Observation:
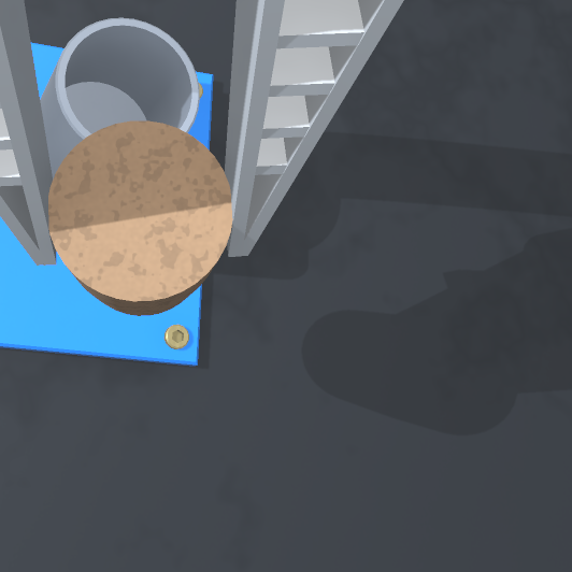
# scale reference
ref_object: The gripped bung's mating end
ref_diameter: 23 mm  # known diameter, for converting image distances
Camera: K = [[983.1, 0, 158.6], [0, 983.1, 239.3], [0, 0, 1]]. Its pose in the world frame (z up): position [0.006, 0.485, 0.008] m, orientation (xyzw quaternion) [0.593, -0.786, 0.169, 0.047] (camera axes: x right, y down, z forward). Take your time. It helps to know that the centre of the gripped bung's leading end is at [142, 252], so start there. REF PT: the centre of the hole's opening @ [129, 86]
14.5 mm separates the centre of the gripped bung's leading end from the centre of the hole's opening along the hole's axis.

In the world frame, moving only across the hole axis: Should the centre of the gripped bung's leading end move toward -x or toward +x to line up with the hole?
+x

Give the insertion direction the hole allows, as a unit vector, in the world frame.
[0.00, 0.00, -1.00]

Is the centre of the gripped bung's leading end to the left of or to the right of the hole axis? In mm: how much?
1.4 mm left

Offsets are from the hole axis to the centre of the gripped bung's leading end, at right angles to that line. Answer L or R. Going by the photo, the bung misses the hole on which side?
L

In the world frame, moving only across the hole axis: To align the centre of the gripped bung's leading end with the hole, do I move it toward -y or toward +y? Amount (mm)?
11.5 mm -y

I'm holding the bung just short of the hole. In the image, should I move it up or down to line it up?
up

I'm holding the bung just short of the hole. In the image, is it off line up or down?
down

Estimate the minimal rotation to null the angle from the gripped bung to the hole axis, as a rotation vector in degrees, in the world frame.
[15, -4, 0]
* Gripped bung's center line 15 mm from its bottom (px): [141, 232]
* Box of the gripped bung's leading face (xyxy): [78, 191, 205, 315]
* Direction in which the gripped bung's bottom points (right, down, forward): [-0.01, 0.21, 0.98]
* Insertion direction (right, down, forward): [-0.27, 0.21, 0.94]
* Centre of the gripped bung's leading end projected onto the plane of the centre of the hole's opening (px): [120, 269]
